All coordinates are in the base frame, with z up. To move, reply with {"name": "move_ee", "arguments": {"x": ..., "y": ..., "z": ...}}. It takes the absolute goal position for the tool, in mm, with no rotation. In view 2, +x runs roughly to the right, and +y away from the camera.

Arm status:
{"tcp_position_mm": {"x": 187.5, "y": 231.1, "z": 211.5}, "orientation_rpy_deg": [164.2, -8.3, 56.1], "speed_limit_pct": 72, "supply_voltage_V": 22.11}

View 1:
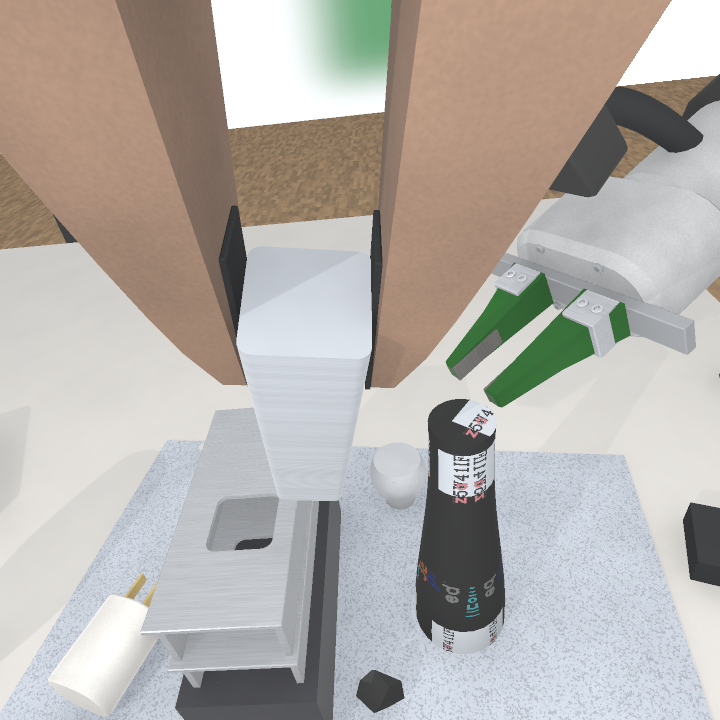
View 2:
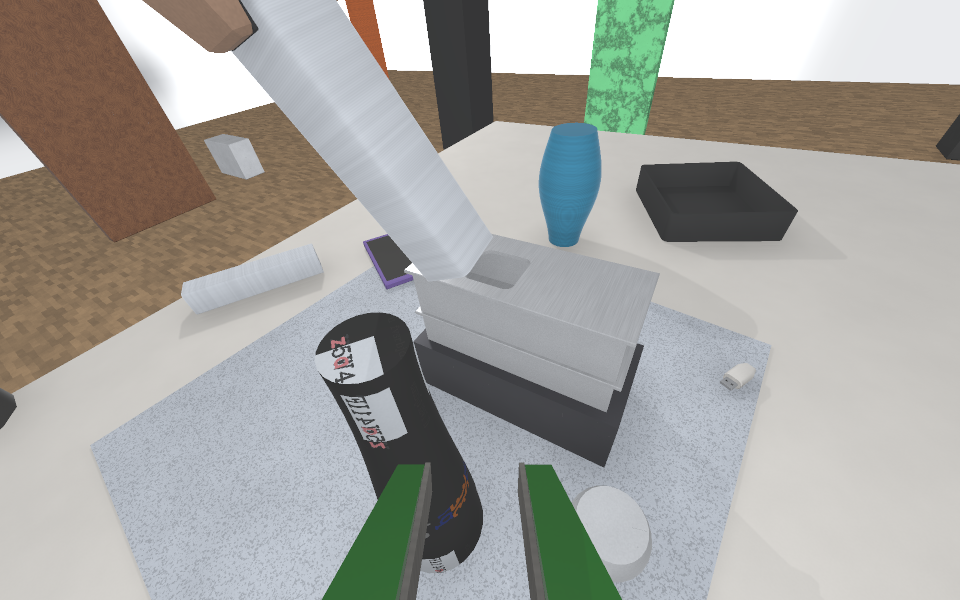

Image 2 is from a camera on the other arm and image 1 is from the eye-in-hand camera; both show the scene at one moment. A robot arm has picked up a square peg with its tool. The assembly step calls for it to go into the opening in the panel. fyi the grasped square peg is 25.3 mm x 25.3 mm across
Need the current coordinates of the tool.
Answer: {"x": 187.5, "y": 231.1, "z": 211.5}
